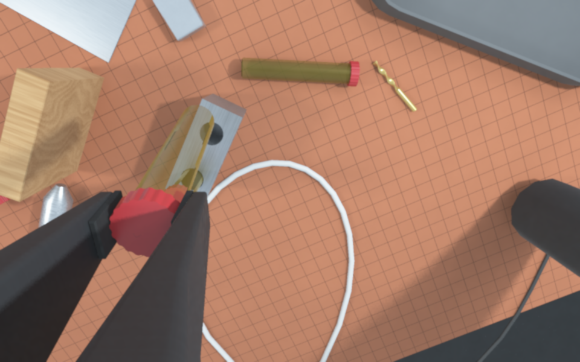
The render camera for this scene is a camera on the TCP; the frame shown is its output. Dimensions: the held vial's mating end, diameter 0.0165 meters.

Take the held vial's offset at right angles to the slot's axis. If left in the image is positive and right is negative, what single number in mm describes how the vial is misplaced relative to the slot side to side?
-7.8 mm

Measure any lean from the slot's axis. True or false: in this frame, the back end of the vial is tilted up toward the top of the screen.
False

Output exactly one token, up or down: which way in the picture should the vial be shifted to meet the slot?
down

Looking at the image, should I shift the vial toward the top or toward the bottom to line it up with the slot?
Shift it toward the bottom of the image.

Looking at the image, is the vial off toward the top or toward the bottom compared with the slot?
It's off toward the top of the image.
